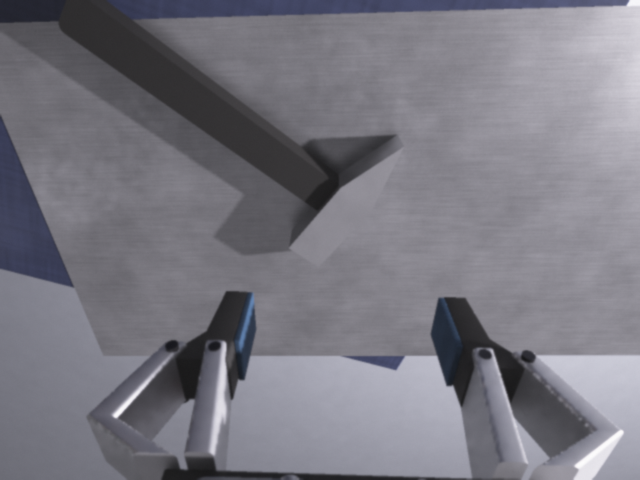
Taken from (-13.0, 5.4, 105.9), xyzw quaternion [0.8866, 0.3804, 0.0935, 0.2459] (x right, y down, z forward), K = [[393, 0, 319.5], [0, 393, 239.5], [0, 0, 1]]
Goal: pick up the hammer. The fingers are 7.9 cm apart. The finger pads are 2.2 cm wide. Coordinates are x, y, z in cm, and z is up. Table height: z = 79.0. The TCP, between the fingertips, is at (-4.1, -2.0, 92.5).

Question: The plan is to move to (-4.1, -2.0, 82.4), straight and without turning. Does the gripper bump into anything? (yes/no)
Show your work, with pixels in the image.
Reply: Path of the gripper's tip: (344, 313) to (339, 211)
Height above the table: 13.5 cm to 3.4 cm
Nothing is in the way.
Answer: no

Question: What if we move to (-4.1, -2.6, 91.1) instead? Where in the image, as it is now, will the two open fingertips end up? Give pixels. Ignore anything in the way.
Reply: (251, 298) and (416, 302)

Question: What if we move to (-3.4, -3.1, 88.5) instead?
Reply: (263, 278) and (407, 282)

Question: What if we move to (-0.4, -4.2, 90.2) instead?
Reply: (286, 342) and (431, 346)

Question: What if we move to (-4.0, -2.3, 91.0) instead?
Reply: (257, 292) and (422, 297)

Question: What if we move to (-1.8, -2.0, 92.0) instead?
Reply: (292, 330) and (459, 335)

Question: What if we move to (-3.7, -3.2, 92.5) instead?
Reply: (244, 328) and (417, 333)

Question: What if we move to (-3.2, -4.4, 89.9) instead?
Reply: (247, 309) and (396, 314)

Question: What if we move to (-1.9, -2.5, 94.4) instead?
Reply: (278, 375) and (464, 380)
